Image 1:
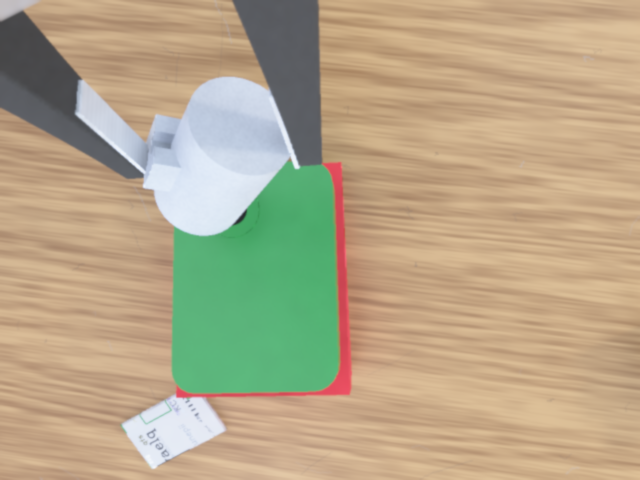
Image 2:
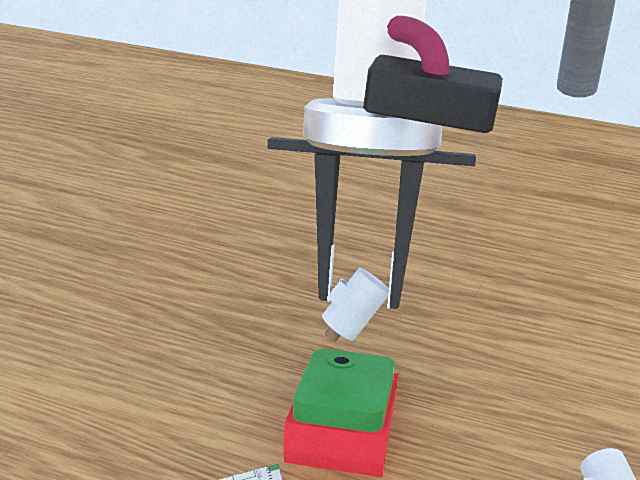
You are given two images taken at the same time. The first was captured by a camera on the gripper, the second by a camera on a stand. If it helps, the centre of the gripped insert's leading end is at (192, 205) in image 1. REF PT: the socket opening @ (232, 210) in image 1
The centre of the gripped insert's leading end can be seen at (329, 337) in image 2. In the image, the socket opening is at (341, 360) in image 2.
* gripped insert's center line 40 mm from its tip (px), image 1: (234, 138)
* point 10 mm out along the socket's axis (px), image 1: (223, 203)
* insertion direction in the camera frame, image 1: [0.09, 0.16, 0.98]
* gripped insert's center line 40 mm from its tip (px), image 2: (368, 288)
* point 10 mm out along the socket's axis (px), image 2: (342, 345)
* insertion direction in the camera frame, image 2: [-0.05, 0.95, 0.32]
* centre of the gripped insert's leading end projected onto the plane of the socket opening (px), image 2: (328, 359)
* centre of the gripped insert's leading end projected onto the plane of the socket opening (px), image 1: (207, 216)
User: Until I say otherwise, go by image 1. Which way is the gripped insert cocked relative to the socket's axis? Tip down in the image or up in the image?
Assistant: down
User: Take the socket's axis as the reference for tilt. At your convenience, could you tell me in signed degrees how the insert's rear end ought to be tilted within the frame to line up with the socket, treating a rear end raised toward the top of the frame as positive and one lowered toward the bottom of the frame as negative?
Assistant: -12°
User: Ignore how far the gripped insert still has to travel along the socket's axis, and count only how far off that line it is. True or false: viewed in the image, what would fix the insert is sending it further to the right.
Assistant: True
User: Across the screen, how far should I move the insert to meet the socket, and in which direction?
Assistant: 8.1 mm to the right
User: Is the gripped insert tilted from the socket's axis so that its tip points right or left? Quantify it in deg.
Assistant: left, 32 deg
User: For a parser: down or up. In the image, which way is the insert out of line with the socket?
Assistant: down
